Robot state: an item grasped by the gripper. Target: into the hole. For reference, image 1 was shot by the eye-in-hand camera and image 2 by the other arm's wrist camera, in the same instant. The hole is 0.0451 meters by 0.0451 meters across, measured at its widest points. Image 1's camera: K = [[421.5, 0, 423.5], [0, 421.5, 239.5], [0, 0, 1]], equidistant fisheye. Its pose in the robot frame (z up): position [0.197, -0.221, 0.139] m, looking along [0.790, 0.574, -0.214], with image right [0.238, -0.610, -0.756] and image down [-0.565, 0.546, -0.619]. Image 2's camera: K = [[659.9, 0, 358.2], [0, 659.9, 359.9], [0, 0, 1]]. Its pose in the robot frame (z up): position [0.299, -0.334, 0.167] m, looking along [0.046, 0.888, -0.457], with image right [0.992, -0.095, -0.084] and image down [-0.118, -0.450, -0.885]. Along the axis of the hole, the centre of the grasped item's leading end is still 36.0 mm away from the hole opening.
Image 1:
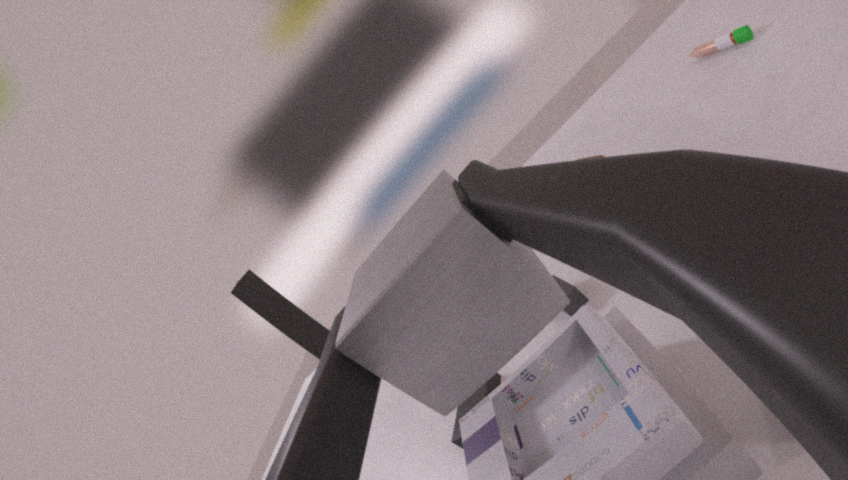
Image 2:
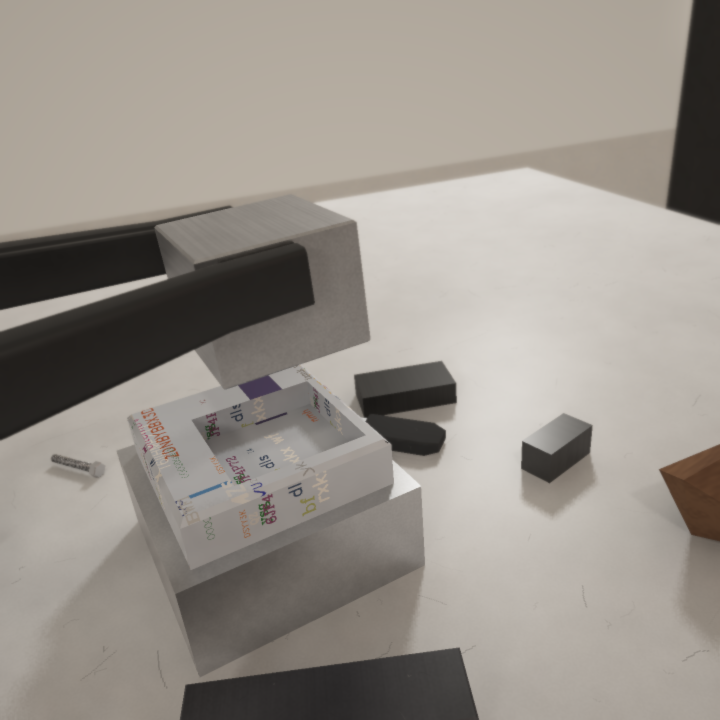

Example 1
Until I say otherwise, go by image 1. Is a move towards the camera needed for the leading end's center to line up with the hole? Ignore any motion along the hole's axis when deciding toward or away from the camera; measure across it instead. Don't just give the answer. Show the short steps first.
Image 1: leading end at x=491, y=320, hole at x=549, y=397
Image 2: leading end at x=272, y=338, hole at x=275, y=427
Let g be the gap along the axis, d the offset away from image 1's camera, and s the offset downward in image 1
s ≈ -8.3 mm
In image 1 it looks 26.9 mm out along the axis: 0.78 g + 0.63 d + 0.02 s = 26.9
In image 2 it looks 3.6 mm across the axis (right is positive): 0.82 d - 0.57 s = 3.6
Solving: g = 35.8 mm, d = -1.4 mm
Answer: No
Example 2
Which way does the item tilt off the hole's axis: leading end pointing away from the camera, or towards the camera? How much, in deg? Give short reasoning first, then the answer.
Leading end at x=491, y=320
30 mm back along its center line: x=412, y=260
If it were straight, that would be at x=412, y=257
The difference has a component of 0.6 px towards the camera
At about 0.83 px/mm, that's 0.6 / 0.83 = 0.7 mm
Its rear end leans asin(0.7 / 30) = 1° that way, so its leading end points away from the camera
Answer: 1° away
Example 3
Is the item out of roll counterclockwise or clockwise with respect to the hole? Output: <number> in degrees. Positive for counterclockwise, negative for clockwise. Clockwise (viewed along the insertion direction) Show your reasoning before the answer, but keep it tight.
Across its leading end, its midline runs from x=442, y=367 to x=543, y=267
Matched to the hole, that would run from x=442, y=368 to x=542, y=267
So it's rolled about 1° clockwise
Answer: -1
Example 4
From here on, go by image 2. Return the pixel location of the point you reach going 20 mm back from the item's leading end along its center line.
x=260, y=276
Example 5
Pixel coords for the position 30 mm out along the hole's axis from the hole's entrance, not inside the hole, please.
x=261, y=347
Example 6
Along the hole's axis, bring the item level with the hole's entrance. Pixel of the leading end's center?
x=288, y=437
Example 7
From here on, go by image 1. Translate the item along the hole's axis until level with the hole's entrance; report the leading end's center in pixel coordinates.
x=566, y=379
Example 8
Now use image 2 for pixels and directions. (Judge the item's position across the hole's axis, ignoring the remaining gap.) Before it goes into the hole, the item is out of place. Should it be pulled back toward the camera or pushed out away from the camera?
Pushed out
